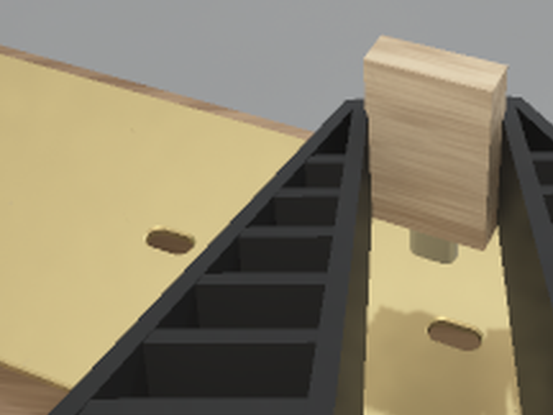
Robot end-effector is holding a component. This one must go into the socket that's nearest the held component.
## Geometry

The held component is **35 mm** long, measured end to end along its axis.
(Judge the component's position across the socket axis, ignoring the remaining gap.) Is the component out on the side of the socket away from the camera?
Yes
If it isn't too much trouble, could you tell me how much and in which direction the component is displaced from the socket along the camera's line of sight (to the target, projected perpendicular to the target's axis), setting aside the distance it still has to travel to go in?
6 mm away from the camera
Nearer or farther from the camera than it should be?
farther
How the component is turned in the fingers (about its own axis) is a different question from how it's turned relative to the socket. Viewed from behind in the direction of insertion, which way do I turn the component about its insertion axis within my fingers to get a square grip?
Anticlockwise
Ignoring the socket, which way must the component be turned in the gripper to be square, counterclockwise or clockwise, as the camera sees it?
It must be turned counterclockwise in the gripper.
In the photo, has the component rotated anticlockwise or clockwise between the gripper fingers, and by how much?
It has rotated 23° clockwise between the fingers.
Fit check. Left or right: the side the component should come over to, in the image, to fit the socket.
Right
